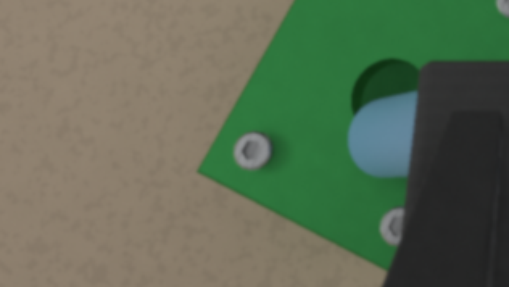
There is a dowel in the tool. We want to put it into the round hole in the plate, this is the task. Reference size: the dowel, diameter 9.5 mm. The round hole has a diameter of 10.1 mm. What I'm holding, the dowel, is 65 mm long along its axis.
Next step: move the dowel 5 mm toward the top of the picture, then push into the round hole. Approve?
No. Swing the dowel's rear end 31° to the left, pivoting on its tip. Then make that move, and guide it straight in.
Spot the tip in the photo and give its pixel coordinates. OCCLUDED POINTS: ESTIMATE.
(385,137)
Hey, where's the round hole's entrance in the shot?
(390,97)
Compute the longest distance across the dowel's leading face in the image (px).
79 px
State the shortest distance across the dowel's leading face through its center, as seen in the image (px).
73 px
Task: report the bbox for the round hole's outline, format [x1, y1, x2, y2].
[351, 58, 429, 137]
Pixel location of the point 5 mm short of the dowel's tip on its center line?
(399,135)
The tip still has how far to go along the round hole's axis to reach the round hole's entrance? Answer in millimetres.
Unclear when looking along the axis: about 0 to 5 mm. A side view would settle it.
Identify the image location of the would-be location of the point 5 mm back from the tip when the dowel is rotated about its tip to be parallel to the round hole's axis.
(377,135)
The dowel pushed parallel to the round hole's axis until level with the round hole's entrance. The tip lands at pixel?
(390,138)
